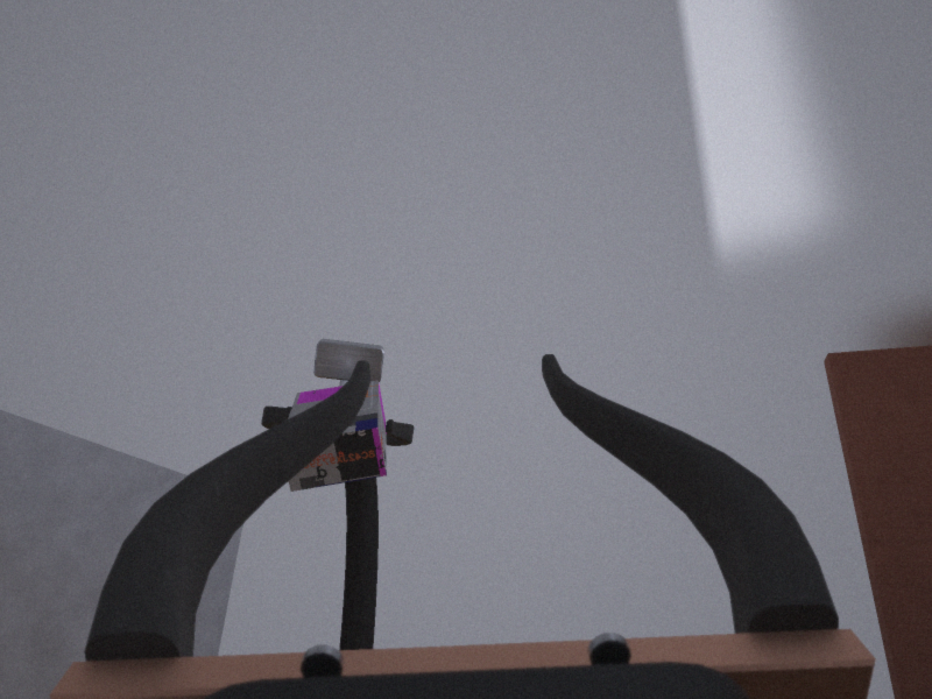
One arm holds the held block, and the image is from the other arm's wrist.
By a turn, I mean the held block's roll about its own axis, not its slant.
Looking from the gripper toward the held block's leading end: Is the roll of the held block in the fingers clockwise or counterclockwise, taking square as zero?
Clockwise

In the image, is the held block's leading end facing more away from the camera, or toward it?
Toward

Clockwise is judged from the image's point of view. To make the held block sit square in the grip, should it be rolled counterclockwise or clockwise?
Clockwise
